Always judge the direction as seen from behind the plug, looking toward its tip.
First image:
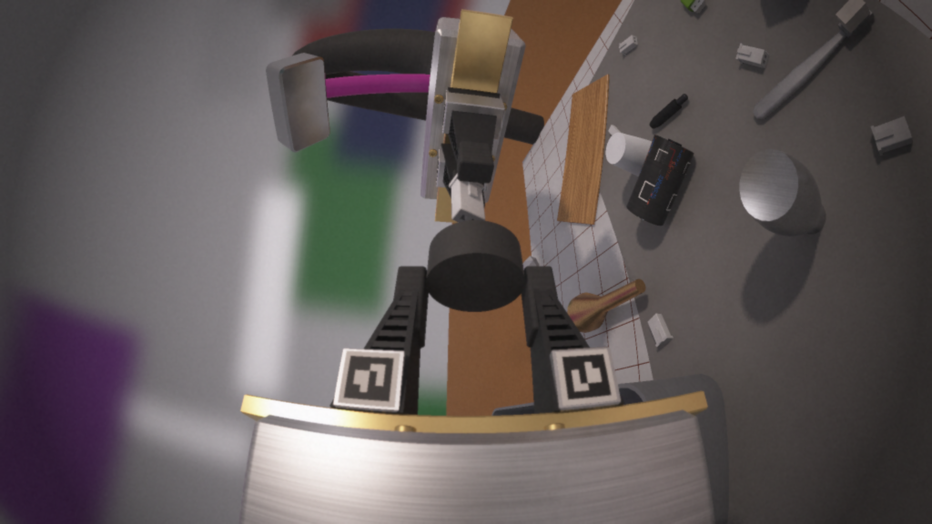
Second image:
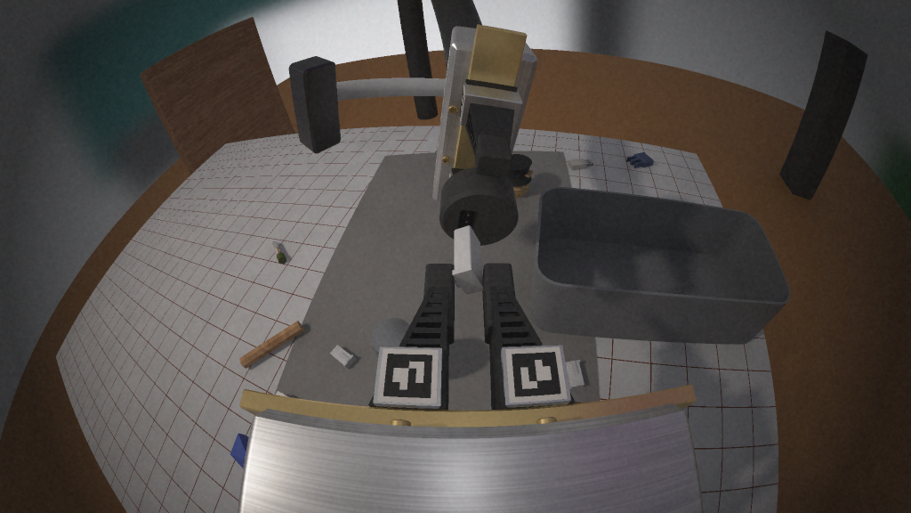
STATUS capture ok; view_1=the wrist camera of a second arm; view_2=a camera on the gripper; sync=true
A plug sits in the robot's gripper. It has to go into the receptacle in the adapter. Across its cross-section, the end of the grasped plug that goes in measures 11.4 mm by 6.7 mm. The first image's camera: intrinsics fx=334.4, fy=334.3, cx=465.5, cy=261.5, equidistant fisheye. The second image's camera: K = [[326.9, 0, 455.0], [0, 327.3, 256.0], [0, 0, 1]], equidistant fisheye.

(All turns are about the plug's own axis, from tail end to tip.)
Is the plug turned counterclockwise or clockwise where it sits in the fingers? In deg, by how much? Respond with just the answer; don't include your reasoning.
Counterclockwise, 24°
